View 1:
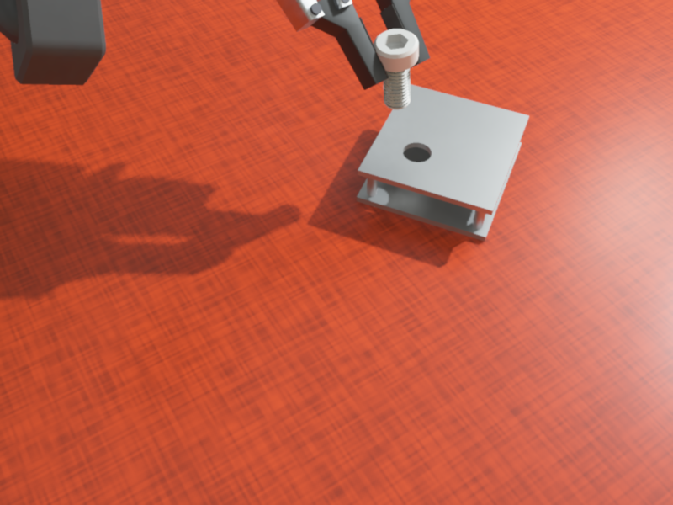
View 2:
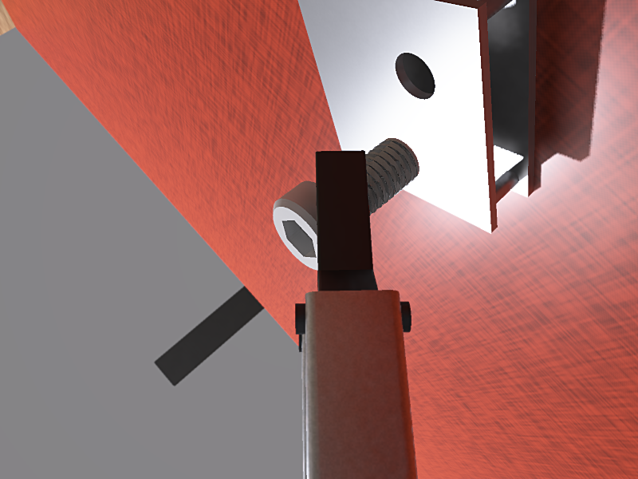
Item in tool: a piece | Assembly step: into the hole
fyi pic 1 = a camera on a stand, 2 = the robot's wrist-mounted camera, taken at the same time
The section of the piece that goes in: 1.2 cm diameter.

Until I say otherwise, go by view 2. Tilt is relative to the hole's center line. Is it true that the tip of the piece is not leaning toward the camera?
Yes

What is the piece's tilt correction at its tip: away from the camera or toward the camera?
The tip needs 6.5° toward the camera.

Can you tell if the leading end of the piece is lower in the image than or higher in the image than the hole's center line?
lower

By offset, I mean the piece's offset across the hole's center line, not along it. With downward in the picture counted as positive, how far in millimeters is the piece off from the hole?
+13.4 mm

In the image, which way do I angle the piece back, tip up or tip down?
Tip up

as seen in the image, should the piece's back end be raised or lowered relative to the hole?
it should be lowered.

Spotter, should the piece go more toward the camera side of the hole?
No
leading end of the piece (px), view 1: (396, 101)
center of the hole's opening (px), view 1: (417, 152)
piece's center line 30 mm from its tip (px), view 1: (395, 47)
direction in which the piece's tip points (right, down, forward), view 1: [0.08, 0.57, 0.82]
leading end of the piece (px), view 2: (400, 158)
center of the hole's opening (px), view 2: (414, 76)
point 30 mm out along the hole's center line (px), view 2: (330, 142)
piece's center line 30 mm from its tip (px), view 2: (309, 230)
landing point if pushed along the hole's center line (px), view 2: (459, 109)
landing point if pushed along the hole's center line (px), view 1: (393, 137)

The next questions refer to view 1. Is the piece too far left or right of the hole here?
left

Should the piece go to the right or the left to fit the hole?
It should go to the right.

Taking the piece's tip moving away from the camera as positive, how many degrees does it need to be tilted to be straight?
-4.8°

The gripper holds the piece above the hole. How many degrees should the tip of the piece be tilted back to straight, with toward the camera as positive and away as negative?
+4.8°
